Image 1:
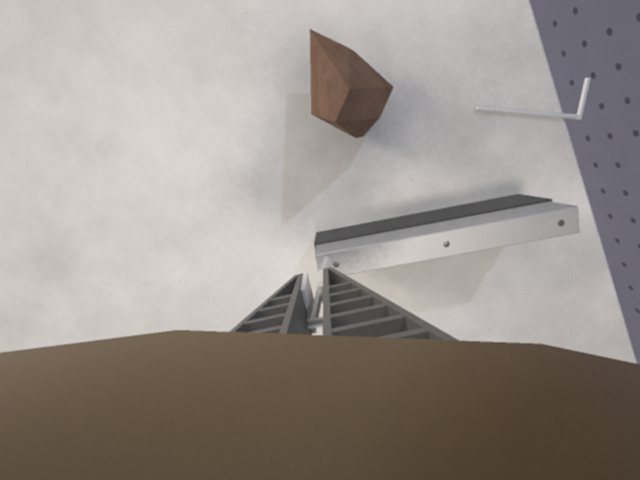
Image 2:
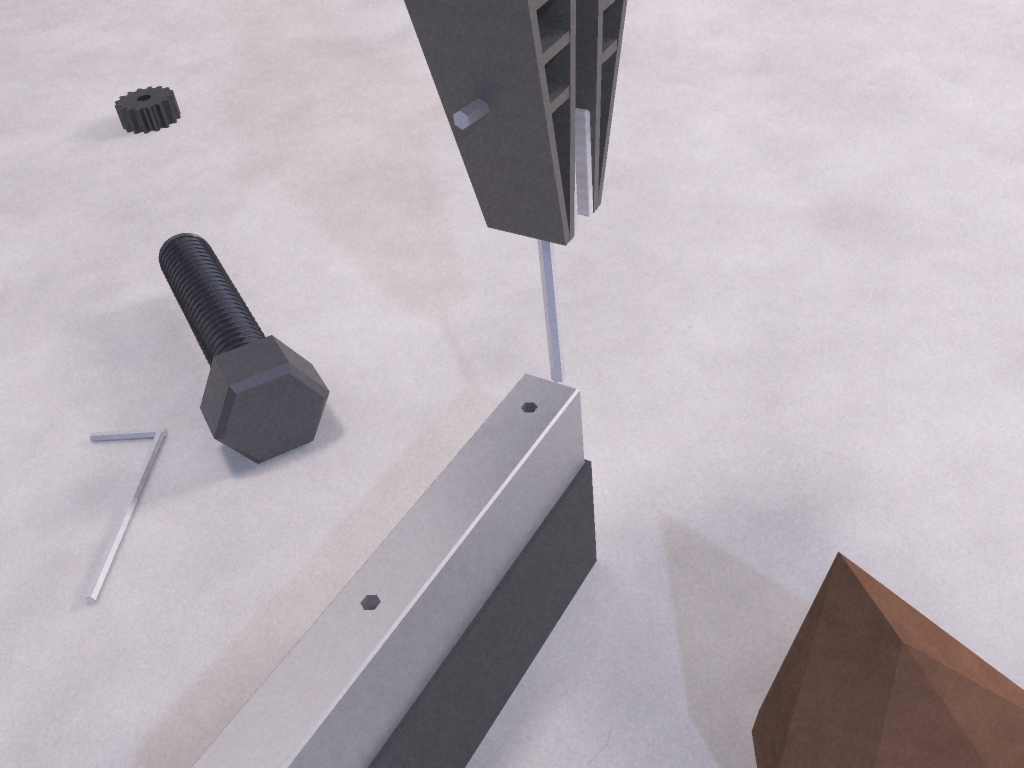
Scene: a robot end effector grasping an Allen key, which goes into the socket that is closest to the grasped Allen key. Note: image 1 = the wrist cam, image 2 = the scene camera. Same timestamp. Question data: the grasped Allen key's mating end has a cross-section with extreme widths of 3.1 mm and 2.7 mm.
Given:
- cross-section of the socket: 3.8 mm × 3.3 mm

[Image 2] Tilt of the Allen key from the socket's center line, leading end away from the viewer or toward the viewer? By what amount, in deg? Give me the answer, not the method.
5° toward
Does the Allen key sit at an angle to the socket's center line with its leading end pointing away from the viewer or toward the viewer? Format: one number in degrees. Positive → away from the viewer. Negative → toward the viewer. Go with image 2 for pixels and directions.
-5
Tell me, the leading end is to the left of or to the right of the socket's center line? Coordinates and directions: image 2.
Right
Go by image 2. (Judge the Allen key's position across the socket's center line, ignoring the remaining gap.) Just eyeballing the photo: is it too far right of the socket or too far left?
It's too far right.
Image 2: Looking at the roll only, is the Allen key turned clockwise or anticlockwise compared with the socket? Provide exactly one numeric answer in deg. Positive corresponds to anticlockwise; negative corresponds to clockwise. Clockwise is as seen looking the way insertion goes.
2
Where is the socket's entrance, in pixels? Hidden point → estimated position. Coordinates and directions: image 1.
(336, 264)
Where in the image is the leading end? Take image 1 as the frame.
(326, 259)
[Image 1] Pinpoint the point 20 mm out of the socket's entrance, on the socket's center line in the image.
(337, 275)
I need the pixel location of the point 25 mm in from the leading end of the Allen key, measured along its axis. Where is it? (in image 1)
(322, 277)
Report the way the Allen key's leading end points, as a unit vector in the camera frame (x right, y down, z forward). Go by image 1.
[0.09, -0.27, 0.96]
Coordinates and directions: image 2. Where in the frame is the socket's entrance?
(529, 407)
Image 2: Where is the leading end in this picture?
(558, 379)
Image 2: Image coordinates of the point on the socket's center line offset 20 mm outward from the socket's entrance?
(521, 334)
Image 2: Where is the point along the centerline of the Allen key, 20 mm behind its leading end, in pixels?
(550, 297)
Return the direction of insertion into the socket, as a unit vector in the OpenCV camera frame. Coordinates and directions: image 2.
[0.09, 0.76, 0.64]
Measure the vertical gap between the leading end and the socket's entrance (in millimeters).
6.9
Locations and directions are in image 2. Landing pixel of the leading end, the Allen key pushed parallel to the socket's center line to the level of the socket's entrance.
(560, 403)
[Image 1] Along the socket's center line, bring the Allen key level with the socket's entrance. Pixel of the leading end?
(326, 255)
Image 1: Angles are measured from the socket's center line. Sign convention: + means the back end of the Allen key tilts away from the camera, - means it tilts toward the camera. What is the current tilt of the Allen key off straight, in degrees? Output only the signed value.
+4
